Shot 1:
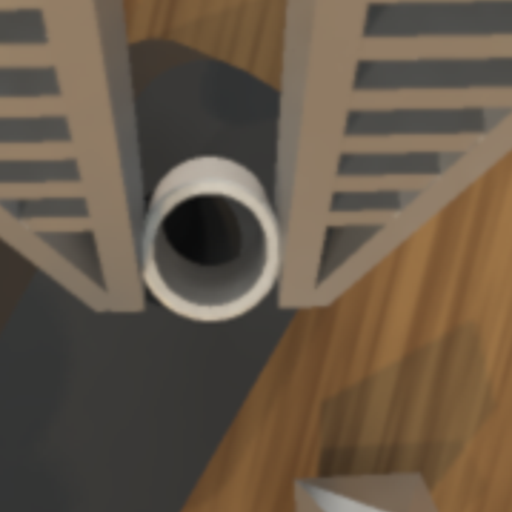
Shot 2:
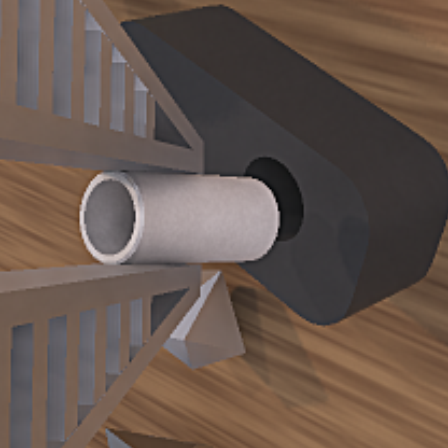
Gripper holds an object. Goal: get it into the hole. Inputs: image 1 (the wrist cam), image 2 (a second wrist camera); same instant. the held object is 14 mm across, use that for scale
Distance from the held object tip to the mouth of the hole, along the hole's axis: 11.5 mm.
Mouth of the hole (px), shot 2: x=272, y=199
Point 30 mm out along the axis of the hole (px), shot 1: x=258, y=311
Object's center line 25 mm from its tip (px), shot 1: x=210, y=243
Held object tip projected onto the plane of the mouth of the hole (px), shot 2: x=295, y=201
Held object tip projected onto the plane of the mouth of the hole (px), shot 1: x=182, y=197

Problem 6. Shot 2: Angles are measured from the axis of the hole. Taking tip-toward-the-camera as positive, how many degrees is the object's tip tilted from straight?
-11 degrees
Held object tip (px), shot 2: x=247, y=219
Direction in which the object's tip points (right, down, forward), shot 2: [0.59, 0.02, 0.81]

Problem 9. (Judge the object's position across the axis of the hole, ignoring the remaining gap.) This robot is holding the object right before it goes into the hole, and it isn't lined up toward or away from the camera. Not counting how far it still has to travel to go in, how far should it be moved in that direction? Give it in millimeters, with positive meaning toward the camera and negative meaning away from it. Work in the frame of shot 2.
-5.8 mm
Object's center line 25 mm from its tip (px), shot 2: x=134, y=217
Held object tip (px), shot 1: x=209, y=217
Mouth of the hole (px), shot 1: x=180, y=246

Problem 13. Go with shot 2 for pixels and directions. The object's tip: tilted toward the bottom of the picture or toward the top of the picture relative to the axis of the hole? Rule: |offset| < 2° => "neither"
Down

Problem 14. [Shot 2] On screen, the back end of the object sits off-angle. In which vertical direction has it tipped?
Up

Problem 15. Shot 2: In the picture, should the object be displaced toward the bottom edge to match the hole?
No
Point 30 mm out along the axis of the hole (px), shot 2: x=136, y=248

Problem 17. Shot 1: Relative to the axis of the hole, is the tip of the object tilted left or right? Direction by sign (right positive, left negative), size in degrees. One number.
17

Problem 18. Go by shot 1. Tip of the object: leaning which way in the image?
Right
